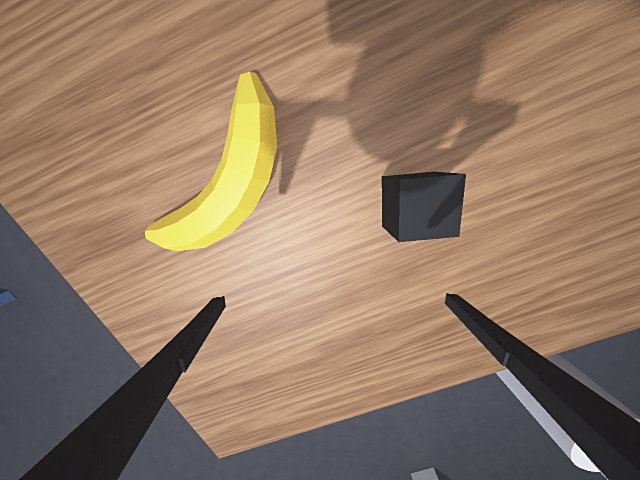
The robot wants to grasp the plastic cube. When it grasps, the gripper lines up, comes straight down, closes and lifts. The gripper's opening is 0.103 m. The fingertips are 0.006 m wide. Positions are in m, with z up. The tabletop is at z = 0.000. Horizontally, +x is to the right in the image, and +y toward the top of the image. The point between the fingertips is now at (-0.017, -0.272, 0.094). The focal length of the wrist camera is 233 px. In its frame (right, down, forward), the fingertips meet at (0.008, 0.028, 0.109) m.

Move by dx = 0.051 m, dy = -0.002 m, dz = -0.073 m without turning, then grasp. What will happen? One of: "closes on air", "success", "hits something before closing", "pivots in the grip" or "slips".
closes on air

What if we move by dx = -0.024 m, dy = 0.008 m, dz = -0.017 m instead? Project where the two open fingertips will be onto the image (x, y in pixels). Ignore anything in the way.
(188, 269) and (386, 267)

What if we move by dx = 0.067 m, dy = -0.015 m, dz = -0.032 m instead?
(356, 291) and (519, 288)
